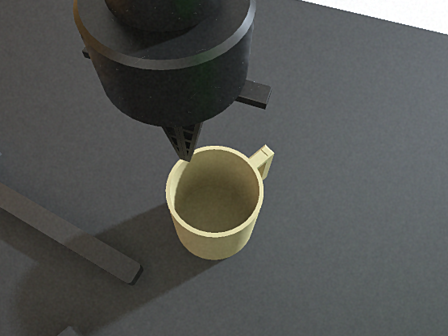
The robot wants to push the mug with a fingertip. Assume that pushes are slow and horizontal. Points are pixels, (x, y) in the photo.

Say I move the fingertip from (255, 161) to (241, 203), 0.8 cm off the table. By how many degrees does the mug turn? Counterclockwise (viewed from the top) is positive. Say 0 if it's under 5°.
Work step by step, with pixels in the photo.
In the photo, it goes mostly down.
The center of mass is at (219, 204). Projected to the push's height, it's at (218, 214).
The push's line passes right of the center of mass.
Pushing down, right of the center of mass, turns it clockwise.
Answer: -24
